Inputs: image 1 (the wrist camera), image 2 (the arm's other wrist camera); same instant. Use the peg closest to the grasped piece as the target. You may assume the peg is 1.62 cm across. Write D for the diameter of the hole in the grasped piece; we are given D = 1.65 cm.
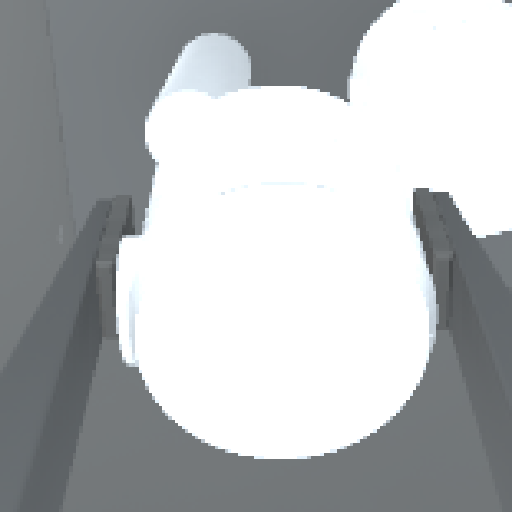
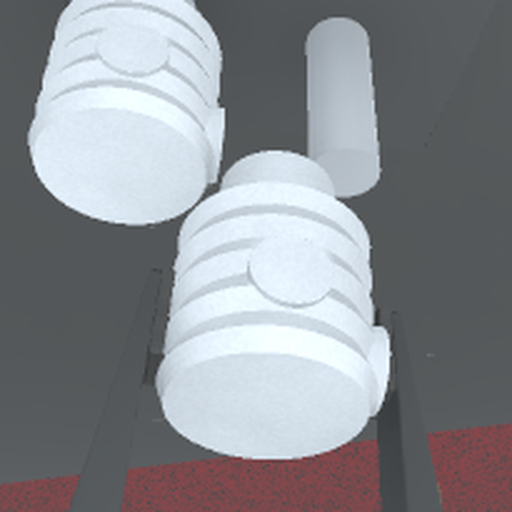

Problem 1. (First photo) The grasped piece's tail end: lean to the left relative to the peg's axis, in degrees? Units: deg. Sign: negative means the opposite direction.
-4

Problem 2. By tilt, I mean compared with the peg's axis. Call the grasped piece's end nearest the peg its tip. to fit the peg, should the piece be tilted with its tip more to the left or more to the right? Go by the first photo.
right
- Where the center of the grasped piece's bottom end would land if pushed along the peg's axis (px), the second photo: x=277, y=160

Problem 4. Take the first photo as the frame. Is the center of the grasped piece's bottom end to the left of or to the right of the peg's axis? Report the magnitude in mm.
Right, 15.4 mm
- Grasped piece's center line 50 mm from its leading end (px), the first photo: x=282, y=326
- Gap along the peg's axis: 9.8 mm
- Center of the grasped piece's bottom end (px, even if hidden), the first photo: x=276, y=155

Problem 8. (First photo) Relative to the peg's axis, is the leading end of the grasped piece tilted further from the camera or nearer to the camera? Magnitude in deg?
Nearer, 4°
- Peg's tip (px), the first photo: x=190, y=134
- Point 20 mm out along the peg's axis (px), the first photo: x=175, y=174
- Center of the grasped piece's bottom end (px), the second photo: x=277, y=194
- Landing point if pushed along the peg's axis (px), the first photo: x=278, y=137
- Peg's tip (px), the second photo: x=344, y=173
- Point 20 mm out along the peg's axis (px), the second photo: x=348, y=244
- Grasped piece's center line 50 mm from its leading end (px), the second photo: x=267, y=394
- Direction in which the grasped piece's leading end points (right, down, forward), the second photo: [0.01, -0.77, 0.64]
